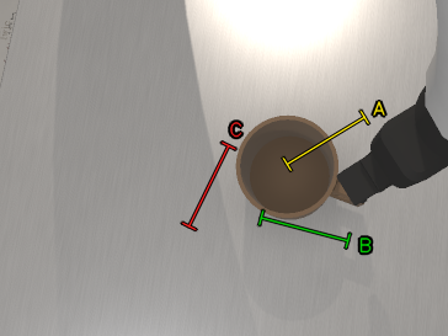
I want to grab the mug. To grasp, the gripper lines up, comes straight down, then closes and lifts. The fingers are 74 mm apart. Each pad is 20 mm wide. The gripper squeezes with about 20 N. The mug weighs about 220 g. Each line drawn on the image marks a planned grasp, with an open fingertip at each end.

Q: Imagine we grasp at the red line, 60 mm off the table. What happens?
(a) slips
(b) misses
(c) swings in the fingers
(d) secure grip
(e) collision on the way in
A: b
